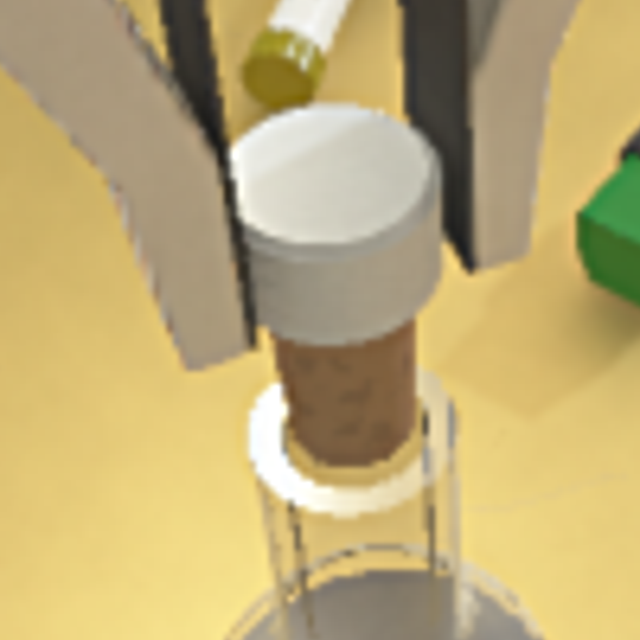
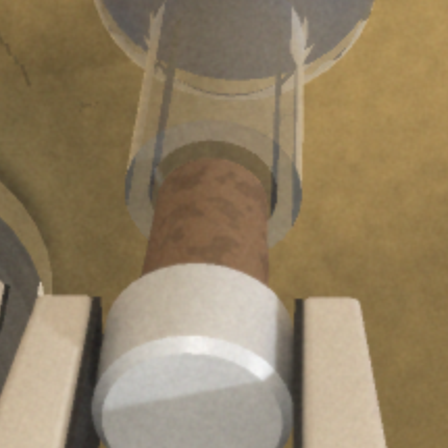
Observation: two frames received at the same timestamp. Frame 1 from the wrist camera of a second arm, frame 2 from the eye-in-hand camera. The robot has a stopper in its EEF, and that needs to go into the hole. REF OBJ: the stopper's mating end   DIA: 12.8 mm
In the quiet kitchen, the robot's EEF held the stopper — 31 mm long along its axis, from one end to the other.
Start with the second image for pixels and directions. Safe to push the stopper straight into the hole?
Yes. It's lined up and straight, so push it straight in.
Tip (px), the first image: [352, 417]
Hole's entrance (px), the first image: [354, 428]
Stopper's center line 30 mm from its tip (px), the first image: [328, 184]
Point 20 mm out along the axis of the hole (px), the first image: [338, 282]
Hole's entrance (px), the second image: [213, 193]
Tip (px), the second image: [212, 203]
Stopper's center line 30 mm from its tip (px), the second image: [192, 411]
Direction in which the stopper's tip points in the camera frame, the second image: [0.02, -0.44, 0.90]
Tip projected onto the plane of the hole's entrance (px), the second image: [213, 193]
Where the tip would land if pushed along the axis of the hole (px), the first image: [354, 428]
